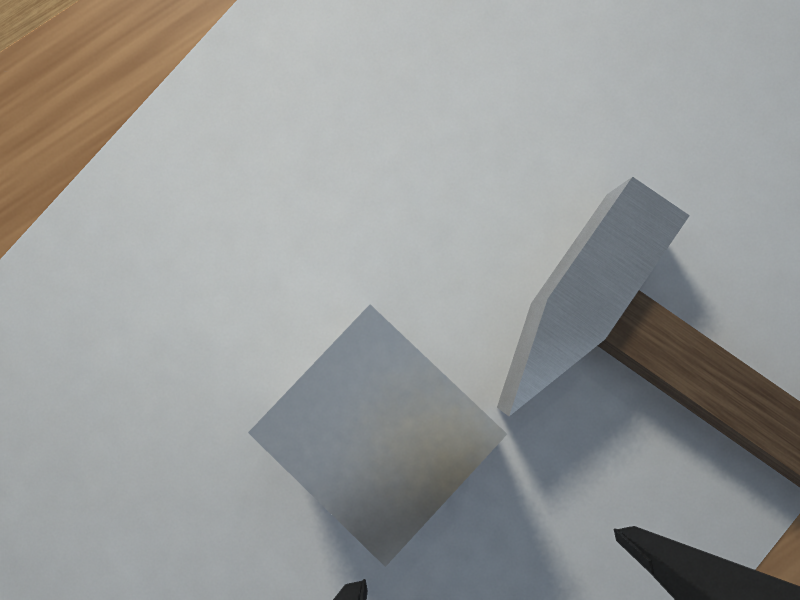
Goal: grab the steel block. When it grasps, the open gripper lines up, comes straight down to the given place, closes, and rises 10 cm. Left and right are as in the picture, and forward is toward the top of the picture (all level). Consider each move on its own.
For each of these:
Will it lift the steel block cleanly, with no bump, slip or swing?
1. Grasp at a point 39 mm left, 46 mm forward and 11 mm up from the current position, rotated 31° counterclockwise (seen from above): No.
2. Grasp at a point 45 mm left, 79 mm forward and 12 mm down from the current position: No.
